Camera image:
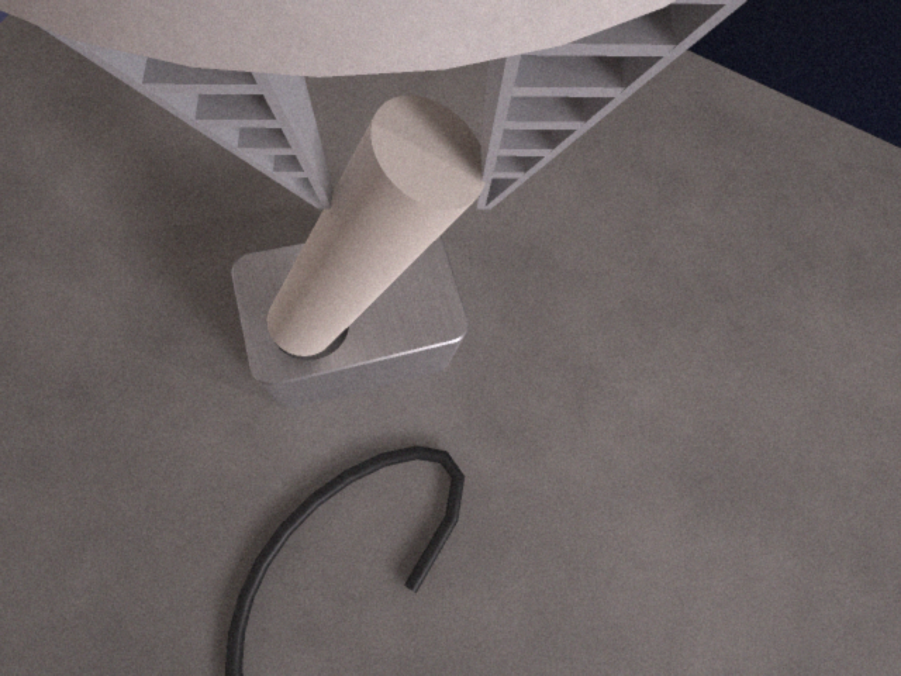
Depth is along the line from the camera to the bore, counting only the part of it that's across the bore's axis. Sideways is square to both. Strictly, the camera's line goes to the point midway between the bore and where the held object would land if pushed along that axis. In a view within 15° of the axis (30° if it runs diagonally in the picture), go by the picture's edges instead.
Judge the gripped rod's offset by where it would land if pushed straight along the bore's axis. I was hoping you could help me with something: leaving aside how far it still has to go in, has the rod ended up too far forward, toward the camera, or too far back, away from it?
forward
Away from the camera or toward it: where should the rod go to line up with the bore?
Away from it
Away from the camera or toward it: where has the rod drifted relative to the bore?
Toward it
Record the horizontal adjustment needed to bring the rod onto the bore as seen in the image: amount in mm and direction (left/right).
2.6 mm right
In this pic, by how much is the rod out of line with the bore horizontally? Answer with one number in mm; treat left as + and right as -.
+2.6 mm
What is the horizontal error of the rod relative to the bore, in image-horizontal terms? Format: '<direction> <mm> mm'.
left 2.6 mm
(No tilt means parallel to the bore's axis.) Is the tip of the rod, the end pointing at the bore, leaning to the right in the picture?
No
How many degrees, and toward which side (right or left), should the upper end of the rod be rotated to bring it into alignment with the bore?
18° to the left
